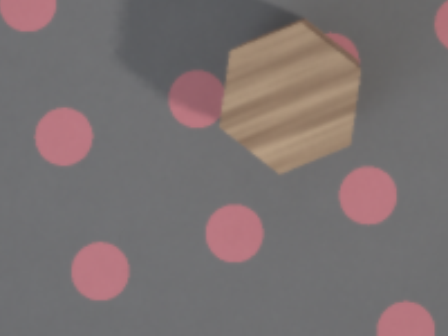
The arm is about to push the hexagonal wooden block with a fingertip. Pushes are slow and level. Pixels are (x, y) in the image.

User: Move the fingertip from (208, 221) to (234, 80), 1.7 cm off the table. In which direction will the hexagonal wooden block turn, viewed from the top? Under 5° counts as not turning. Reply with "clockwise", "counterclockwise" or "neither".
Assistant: clockwise
